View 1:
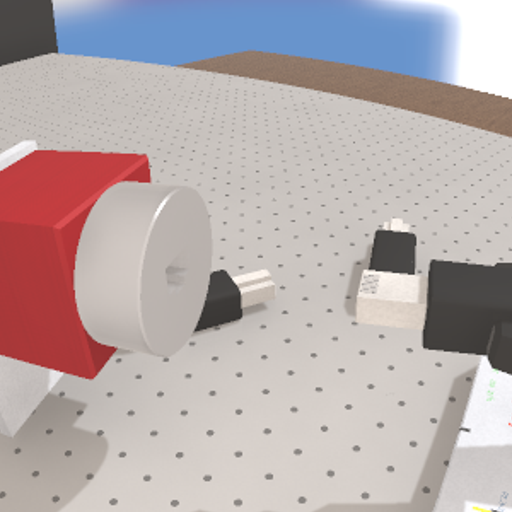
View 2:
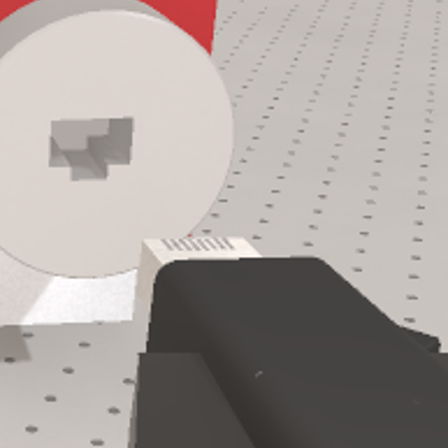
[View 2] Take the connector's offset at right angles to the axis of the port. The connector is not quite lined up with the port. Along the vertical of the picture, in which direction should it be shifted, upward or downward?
Upward

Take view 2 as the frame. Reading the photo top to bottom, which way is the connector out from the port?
Toward the bottom

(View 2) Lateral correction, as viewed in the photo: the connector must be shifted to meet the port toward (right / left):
Left

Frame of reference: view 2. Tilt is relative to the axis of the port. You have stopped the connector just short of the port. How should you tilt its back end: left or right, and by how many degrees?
Left, 2°

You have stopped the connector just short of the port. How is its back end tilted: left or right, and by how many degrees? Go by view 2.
Right, 2°
